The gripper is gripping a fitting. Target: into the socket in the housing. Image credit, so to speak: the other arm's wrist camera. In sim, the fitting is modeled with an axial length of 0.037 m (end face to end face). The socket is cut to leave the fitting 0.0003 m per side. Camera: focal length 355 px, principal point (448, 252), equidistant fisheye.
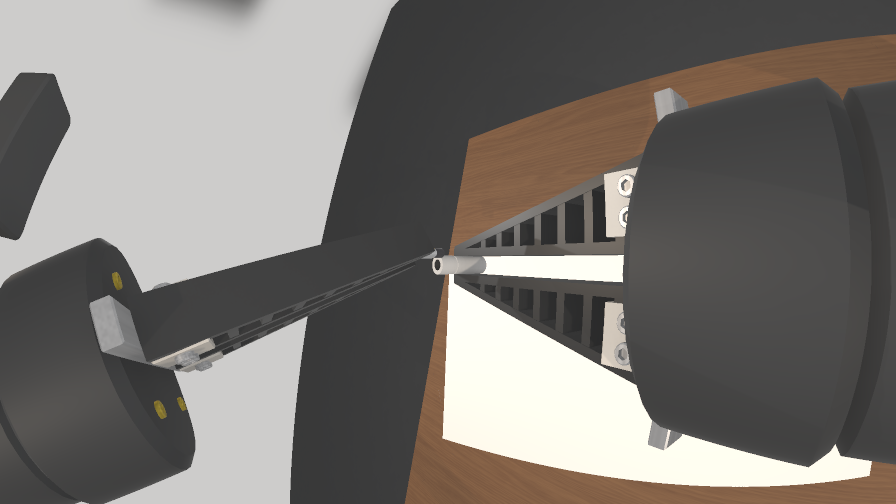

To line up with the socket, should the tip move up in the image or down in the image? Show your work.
Tip at (441, 253), socket at (437, 264)
Gap along the axis ≈ 0.2 mm
Pushed straight in, it lands at (442, 253)
Its miss has a component of 11.8 px up in the image
Scale that way ≈ 2.29 px/mm
Offset = 11.8 / 2.29 = 5.2 mm
So: Down
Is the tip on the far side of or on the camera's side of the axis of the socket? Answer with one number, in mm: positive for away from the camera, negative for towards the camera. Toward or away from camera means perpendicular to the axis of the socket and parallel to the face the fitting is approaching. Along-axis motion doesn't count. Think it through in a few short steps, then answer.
Tip at (441, 253), socket at (437, 264)
Gap along the axis ≈ 0.2 mm
Pushed straight in, it lands at (442, 253)
Its miss has a component of 4.4 px towards the camera
Scale that way ≈ 1.28 px/mm
Offset = 4.4 / 1.28 = 3.4 mm
So: -3.4
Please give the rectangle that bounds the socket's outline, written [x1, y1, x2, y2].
[434, 259, 440, 270]
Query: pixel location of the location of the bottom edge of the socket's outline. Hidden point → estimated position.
(437, 270)
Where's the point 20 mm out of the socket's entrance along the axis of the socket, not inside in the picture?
(396, 264)
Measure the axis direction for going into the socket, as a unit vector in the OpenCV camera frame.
[0.82, 0.02, 0.58]
